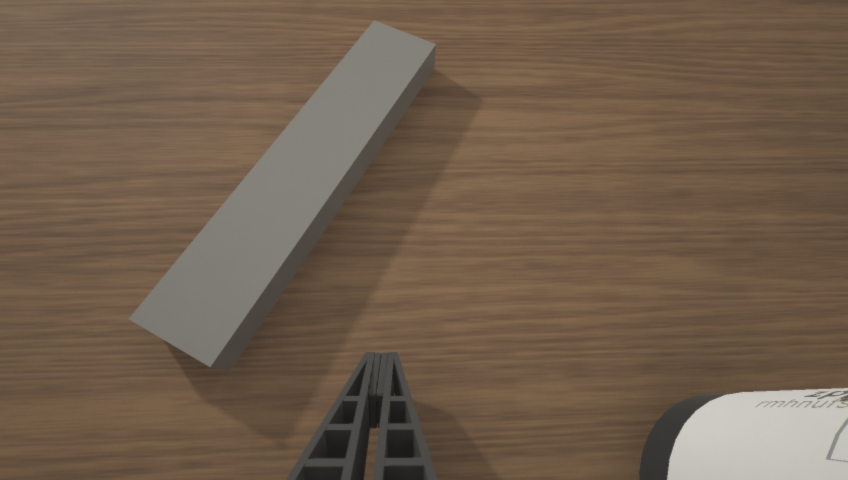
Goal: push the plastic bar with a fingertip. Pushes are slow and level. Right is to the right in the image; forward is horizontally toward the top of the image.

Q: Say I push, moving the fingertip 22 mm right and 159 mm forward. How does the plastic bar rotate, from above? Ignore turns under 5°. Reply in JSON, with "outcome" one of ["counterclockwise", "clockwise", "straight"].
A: {"outcome": "straight"}

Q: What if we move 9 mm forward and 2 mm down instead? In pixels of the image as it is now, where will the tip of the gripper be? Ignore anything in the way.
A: (383, 340)
